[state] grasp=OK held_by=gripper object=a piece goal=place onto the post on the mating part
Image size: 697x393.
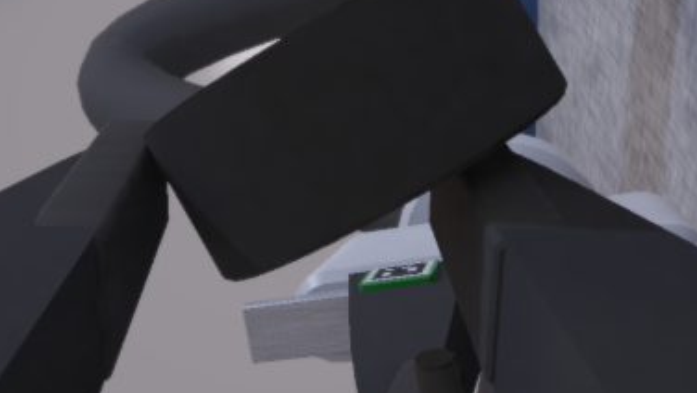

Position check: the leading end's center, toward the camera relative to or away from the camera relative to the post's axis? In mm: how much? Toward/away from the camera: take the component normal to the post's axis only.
2.2 mm away
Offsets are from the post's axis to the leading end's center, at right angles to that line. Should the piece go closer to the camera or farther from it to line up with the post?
Closer
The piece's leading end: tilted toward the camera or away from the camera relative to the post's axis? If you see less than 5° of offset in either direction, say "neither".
toward
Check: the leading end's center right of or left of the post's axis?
left
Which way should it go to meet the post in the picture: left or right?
Right
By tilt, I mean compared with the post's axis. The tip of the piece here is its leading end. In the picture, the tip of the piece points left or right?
right
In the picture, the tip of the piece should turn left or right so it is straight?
left
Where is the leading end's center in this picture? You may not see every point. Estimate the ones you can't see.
x=393, y=183
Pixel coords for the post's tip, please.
x=433, y=357
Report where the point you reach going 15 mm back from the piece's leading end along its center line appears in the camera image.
x=335, y=83
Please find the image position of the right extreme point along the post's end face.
x=455, y=354
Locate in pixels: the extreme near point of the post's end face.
x=435, y=368
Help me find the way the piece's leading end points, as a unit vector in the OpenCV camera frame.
[0.50, 0.87, -0.02]
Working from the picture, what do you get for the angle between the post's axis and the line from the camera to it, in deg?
63
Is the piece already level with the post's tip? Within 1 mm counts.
no
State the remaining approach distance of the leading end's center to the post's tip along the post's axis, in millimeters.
23.9 mm
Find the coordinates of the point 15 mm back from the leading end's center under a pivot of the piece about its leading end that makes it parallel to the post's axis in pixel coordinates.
x=372, y=71
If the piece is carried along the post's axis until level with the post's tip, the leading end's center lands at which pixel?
x=425, y=351
